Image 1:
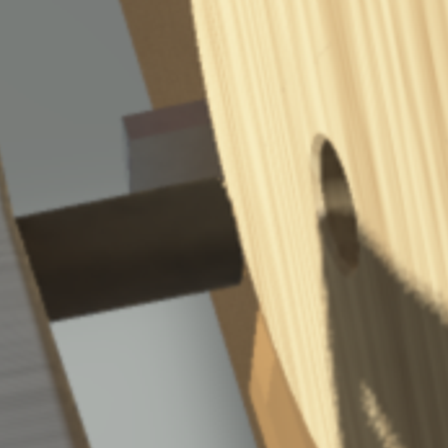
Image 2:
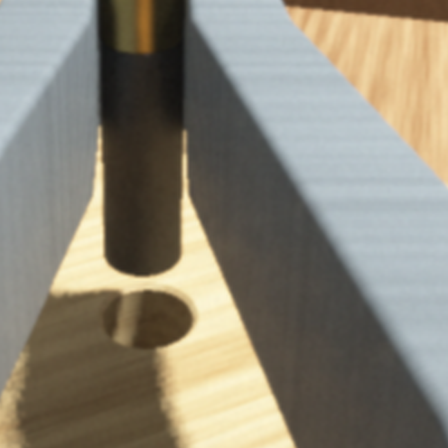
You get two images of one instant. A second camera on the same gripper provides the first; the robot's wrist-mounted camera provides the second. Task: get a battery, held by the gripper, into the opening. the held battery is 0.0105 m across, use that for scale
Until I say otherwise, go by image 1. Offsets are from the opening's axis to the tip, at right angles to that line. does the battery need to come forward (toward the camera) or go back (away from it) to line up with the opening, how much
forward, 0.8 mm
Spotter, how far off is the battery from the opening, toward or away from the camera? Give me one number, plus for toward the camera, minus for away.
-0.8 mm
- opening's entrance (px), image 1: [333, 205]
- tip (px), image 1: [230, 229]
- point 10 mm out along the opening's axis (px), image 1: [223, 227]
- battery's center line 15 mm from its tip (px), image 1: [70, 262]
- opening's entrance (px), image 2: [148, 314]
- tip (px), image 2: [142, 254]
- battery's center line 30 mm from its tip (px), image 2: [142, 51]
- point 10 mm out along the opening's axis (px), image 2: [148, 252]
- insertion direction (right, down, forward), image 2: [0.00, 0.93, 0.38]
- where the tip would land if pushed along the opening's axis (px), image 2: [142, 311]
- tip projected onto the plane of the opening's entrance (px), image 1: [331, 209]
